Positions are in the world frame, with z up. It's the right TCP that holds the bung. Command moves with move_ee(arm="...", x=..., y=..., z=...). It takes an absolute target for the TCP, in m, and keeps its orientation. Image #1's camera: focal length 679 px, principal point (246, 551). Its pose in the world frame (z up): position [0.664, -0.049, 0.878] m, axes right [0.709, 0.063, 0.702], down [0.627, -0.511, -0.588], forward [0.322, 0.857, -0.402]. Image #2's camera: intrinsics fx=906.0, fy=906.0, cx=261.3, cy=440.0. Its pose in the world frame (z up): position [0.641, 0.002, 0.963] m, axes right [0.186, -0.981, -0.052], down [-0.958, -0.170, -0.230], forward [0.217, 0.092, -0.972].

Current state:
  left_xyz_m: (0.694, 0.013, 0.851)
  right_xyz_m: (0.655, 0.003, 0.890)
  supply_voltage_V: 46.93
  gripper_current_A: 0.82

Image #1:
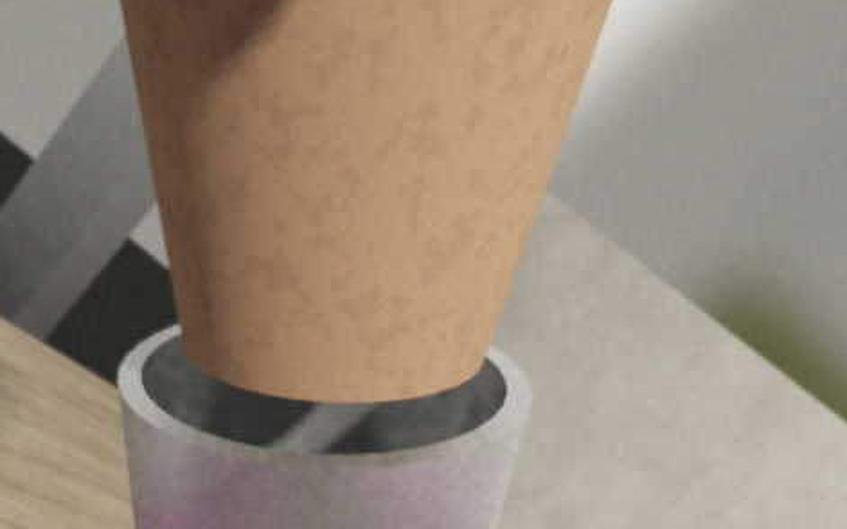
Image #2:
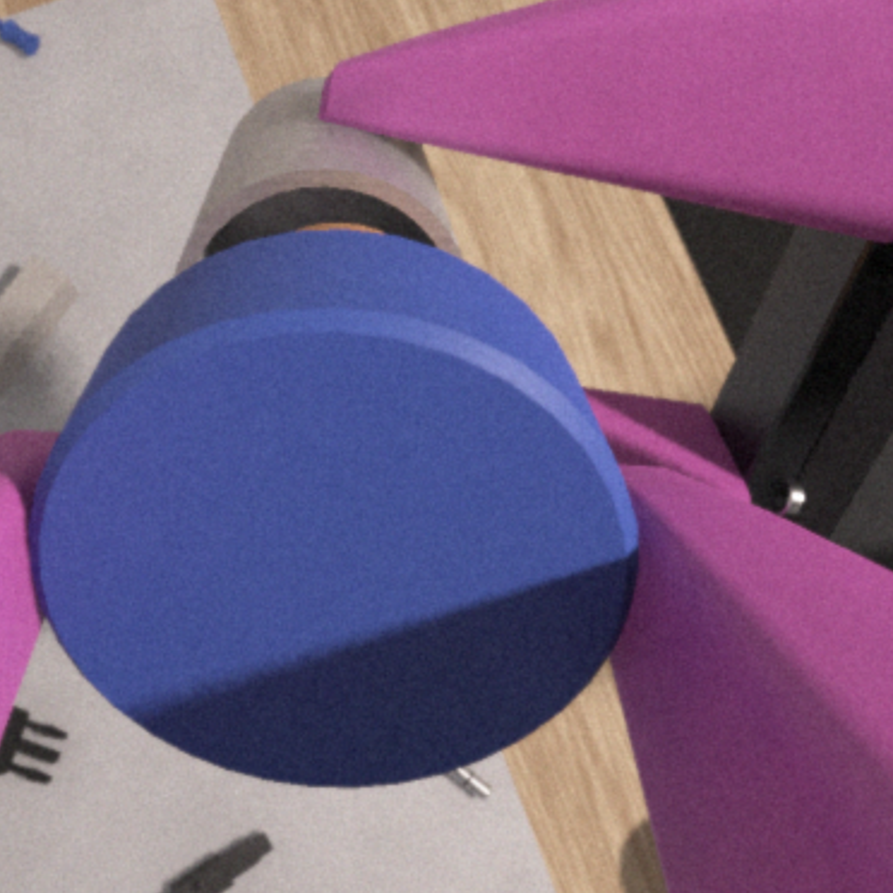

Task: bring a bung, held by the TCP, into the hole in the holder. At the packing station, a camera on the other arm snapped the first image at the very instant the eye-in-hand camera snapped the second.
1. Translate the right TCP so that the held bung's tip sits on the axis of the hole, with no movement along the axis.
move_ee(arm="right", x=0.654, y=0.005, z=0.890)
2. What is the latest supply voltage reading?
46.93 V
